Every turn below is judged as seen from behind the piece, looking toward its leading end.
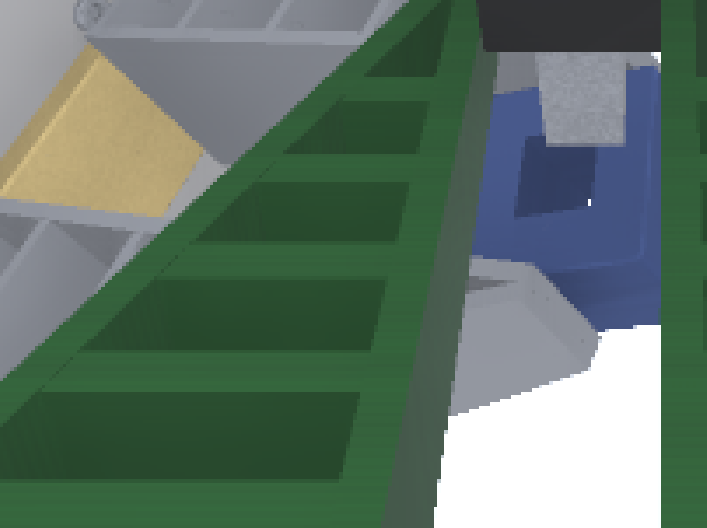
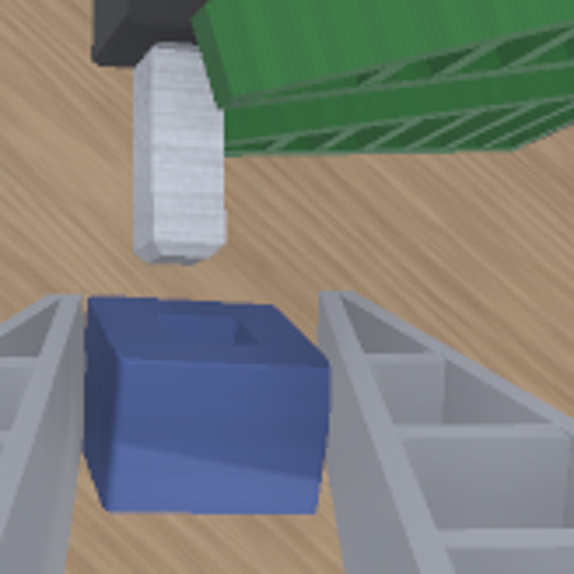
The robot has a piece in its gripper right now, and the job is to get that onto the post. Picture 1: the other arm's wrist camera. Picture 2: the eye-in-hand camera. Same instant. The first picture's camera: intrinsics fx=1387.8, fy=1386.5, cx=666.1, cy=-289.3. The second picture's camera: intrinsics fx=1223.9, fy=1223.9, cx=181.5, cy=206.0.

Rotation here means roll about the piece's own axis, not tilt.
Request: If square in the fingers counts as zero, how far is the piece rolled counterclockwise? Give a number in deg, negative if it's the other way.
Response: -13.5
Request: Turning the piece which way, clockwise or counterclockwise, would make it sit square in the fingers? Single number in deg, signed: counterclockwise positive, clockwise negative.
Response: 13.5
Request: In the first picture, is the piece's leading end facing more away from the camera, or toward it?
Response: Toward
